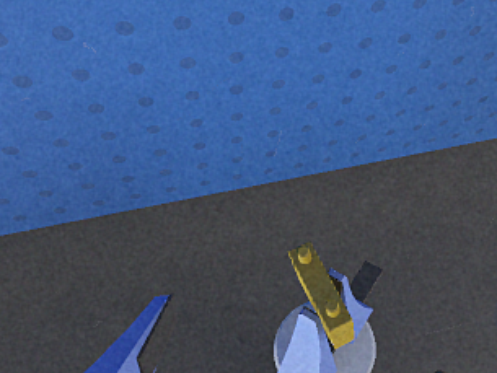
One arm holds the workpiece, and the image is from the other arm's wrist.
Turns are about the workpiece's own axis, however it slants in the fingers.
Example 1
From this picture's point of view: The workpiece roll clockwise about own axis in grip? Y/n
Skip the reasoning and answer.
yes

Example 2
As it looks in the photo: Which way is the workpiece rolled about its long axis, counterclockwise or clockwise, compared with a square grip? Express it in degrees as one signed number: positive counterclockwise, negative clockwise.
-32
